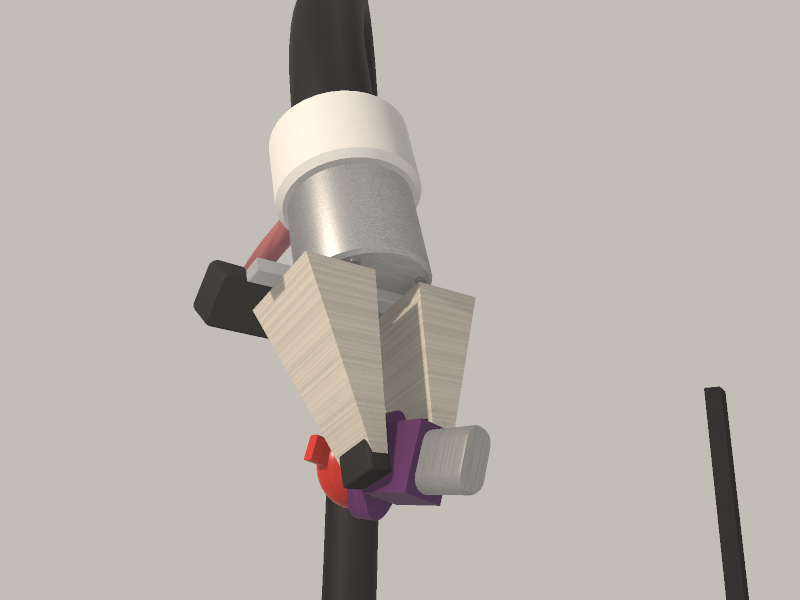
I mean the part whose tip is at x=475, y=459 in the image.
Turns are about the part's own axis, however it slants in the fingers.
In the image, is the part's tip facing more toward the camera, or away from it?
toward
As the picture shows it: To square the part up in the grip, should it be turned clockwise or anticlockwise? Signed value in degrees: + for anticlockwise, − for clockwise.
13
